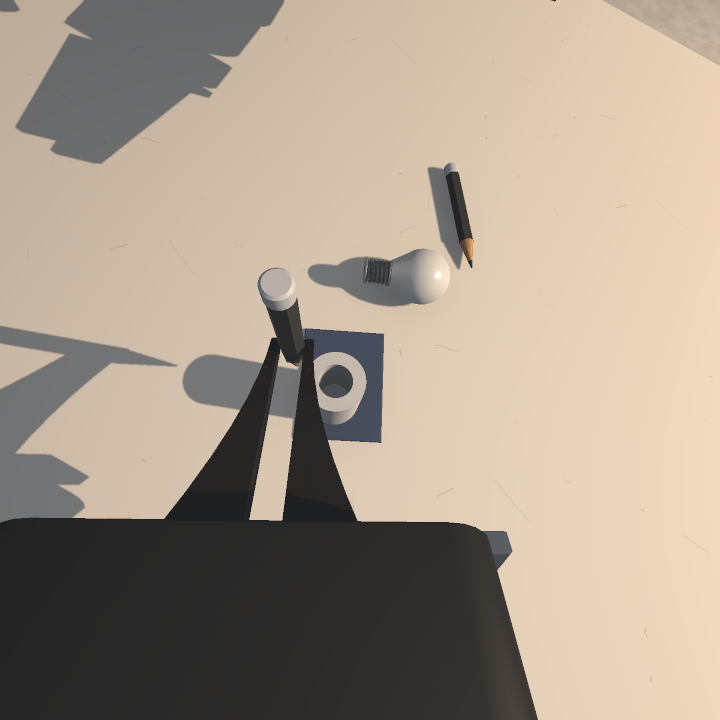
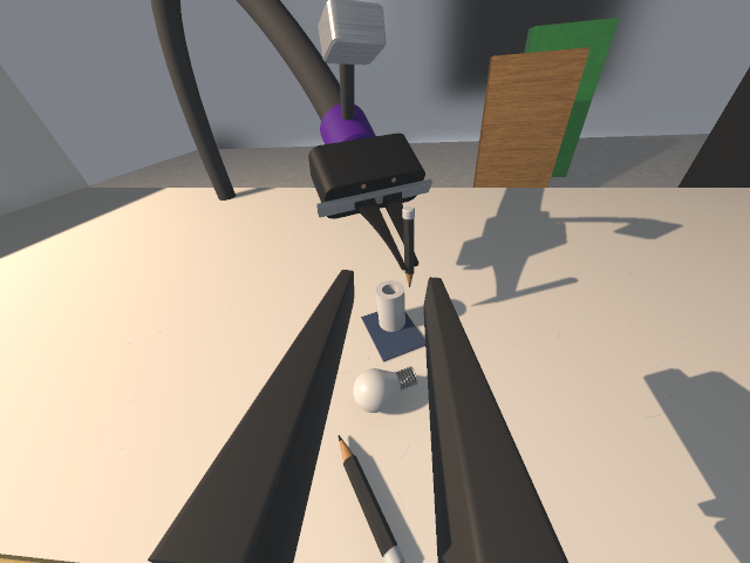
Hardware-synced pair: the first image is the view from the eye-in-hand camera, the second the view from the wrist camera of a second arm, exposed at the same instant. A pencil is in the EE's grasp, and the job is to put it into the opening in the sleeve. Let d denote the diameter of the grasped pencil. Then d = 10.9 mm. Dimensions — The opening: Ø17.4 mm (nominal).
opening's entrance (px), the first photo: (335, 381)
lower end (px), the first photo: (297, 365)
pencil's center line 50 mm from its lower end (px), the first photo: (288, 329)
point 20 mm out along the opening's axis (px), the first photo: (337, 370)
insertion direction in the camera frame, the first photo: [-0.08, 0.29, 0.95]
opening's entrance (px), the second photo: (389, 289)
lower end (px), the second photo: (409, 287)
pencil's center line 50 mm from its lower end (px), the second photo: (409, 246)
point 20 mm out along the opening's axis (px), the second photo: (388, 274)
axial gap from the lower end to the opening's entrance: 0.1 mm
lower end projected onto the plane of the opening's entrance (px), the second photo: (409, 287)
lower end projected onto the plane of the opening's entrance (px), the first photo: (297, 365)
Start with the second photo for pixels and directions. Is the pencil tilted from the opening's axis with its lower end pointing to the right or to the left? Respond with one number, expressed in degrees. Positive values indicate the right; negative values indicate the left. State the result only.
0
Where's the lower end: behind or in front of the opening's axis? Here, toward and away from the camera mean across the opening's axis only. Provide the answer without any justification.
behind
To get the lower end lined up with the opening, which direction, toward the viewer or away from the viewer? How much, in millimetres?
toward, 1.8 mm
